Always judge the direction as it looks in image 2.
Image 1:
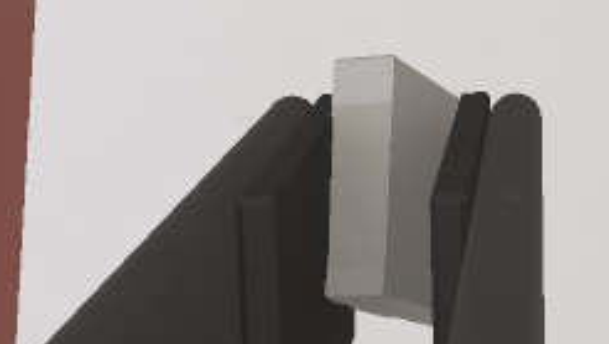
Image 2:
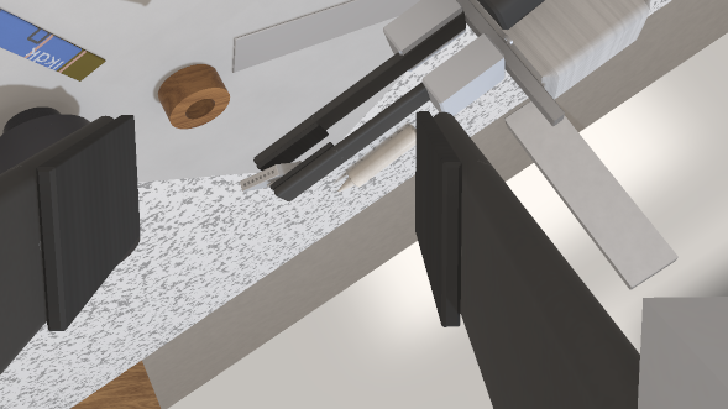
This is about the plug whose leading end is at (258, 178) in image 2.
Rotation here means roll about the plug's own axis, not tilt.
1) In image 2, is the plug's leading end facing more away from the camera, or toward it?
toward

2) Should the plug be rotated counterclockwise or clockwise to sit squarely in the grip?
counterclockwise
